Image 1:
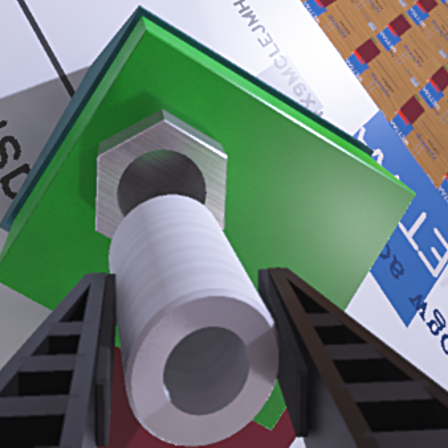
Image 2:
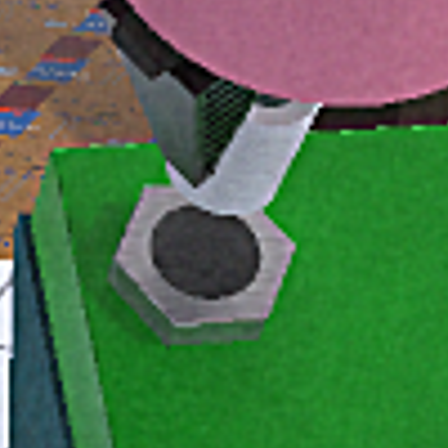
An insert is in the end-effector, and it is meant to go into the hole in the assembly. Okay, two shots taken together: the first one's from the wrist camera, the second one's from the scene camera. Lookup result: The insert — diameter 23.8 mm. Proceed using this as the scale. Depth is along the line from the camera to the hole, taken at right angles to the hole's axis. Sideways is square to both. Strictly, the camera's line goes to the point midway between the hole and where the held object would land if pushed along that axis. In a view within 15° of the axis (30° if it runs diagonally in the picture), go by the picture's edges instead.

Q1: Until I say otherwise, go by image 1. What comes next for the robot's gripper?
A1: Tilt the insert's tail end 6° to the left, pivoting on its leading end. Shift the insert 1 mm to the right and 3 mm further from the camera. Then slide it straight in.
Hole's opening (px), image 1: (161, 193)
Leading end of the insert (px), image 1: (166, 252)
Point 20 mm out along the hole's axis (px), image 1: (169, 237)
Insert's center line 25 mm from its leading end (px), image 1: (200, 349)
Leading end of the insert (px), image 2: (221, 169)
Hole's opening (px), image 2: (205, 251)
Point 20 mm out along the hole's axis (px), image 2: (225, 200)
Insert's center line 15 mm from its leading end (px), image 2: (243, 124)
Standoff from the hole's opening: 30 mm
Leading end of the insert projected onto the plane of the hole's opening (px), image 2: (191, 245)
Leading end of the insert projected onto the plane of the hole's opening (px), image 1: (156, 183)

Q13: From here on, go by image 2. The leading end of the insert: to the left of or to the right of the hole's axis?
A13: Left
